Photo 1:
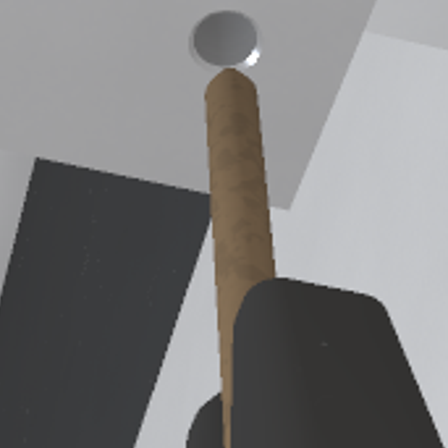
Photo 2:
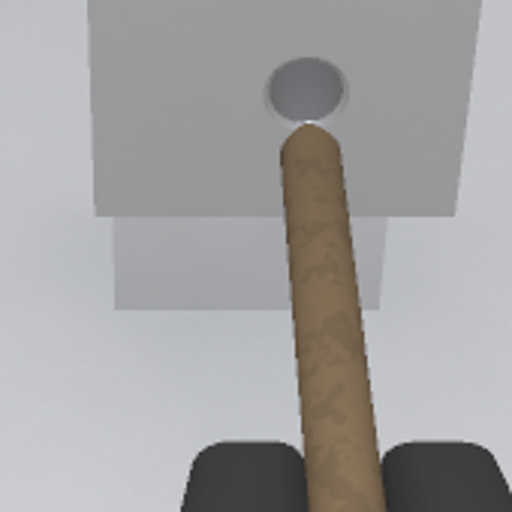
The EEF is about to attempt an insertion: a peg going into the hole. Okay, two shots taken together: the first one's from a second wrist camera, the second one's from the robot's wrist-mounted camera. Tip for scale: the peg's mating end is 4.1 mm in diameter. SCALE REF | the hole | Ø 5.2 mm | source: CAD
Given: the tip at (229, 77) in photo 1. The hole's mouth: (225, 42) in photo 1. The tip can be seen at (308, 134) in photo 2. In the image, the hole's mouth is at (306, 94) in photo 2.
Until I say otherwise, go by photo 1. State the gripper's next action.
It's lined up and straight, so slide it straight in.
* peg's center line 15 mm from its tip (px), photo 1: (238, 191)
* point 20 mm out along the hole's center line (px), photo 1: (237, 190)
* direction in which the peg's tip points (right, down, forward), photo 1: [0.02, -0.64, 0.77]
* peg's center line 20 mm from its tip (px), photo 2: (326, 315)
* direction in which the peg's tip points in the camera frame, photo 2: [0.02, -0.64, 0.77]
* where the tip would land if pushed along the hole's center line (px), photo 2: (304, 96)
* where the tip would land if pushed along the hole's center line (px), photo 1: (226, 44)
